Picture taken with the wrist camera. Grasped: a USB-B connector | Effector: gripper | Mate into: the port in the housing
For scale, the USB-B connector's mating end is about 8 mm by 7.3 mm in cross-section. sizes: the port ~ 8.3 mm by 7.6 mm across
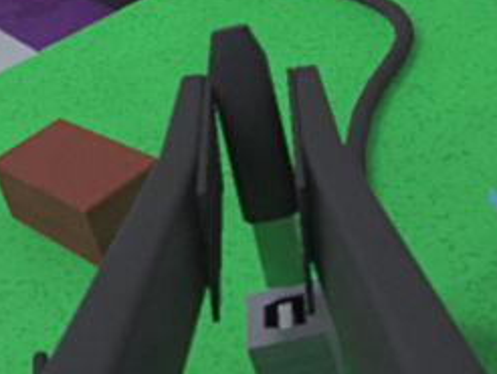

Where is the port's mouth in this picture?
(284, 312)
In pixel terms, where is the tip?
(288, 279)
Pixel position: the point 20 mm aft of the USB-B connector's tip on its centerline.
(262, 168)
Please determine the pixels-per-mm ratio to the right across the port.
5.7
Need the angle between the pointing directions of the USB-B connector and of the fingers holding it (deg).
106
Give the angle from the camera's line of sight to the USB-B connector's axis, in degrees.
71
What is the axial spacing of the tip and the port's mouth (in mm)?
8.2
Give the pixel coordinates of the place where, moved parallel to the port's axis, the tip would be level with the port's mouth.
(300, 316)
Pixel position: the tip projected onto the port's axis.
(272, 275)
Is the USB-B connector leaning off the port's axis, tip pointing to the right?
no
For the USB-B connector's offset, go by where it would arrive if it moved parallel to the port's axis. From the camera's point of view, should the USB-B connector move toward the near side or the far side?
Toward the far side.
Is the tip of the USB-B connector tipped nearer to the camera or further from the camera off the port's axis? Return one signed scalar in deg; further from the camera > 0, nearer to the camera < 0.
-17
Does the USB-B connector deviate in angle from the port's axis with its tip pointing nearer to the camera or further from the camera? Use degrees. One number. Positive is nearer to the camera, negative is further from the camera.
17
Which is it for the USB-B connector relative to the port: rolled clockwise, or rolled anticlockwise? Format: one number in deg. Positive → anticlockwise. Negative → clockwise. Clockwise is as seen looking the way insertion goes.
0
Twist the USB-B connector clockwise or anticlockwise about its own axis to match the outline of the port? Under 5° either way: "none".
none
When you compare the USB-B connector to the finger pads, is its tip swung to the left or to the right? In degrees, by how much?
8° right
